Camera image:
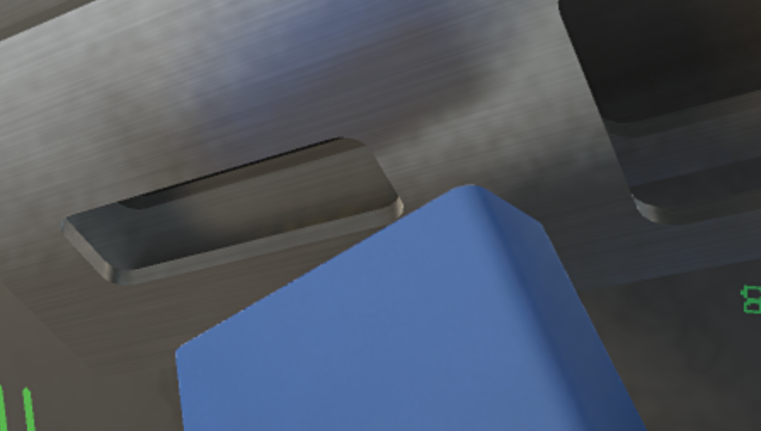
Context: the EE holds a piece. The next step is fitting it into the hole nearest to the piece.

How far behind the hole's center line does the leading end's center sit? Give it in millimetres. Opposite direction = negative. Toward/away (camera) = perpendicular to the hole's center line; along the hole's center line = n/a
-9.3
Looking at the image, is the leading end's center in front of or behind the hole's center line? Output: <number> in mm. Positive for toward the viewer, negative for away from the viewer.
9.3
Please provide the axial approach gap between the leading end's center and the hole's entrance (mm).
20.0 mm
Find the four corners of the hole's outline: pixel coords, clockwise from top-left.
[50, 221], [358, 130], [412, 218], [114, 289]
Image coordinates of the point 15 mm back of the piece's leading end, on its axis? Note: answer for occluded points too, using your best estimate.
[372, 398]
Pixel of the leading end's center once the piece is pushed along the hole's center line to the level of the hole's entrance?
[334, 188]
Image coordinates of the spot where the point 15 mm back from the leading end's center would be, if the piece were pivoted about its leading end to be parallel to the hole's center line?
[350, 393]
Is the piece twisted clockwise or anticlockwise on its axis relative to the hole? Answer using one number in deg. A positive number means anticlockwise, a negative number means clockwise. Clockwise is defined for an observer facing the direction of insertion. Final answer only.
18
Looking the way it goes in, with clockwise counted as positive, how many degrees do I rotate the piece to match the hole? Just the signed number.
+18
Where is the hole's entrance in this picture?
[221, 219]
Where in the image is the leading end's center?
[342, 294]
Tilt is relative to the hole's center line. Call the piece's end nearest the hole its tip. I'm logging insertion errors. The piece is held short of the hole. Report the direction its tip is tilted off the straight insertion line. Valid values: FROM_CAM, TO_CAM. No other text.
TO_CAM
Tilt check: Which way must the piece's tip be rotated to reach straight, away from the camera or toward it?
The tip must be rotated 6° away from the camera.
